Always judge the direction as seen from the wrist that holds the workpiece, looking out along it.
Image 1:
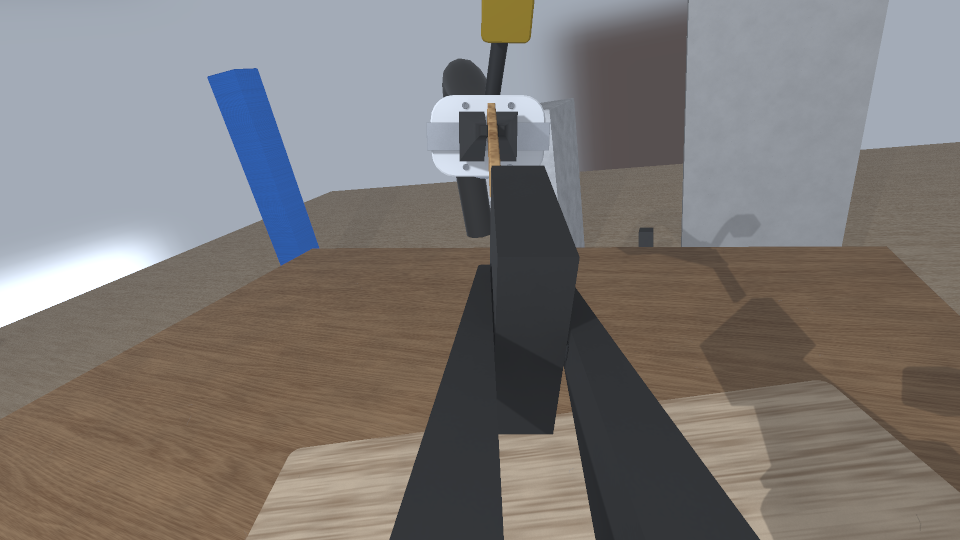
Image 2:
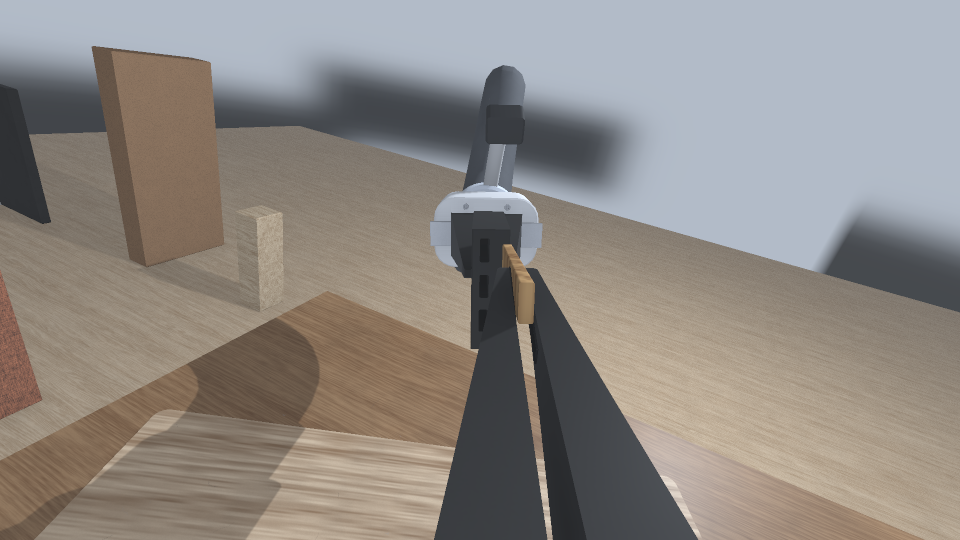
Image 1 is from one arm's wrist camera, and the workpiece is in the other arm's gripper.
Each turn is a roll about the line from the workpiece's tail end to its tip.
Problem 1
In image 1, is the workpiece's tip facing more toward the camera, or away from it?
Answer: toward
